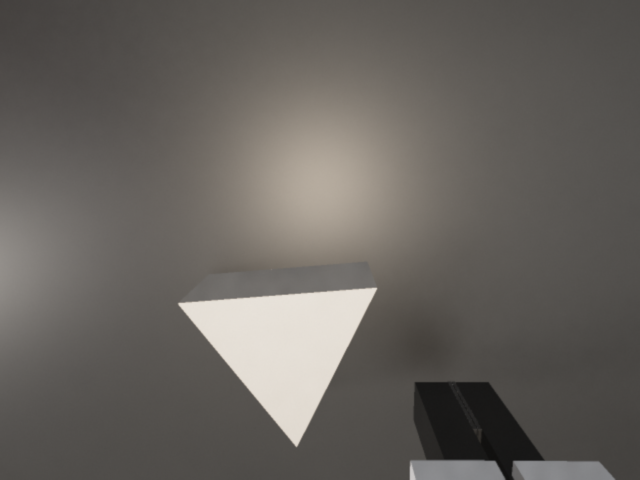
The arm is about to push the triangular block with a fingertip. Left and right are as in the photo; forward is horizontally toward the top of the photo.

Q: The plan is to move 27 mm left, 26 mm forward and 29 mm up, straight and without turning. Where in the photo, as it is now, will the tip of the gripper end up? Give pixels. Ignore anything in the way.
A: (396, 376)

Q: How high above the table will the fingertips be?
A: 48 mm

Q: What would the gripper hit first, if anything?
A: Nothing
